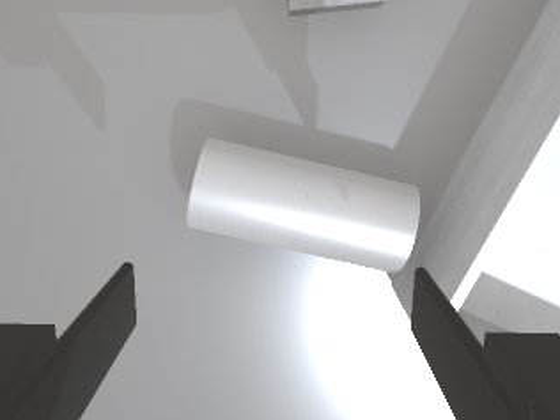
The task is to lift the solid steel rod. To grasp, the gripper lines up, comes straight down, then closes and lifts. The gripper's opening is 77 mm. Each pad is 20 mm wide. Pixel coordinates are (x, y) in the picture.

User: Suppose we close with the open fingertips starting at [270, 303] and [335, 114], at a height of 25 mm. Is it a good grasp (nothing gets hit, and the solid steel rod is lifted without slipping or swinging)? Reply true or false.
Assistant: false
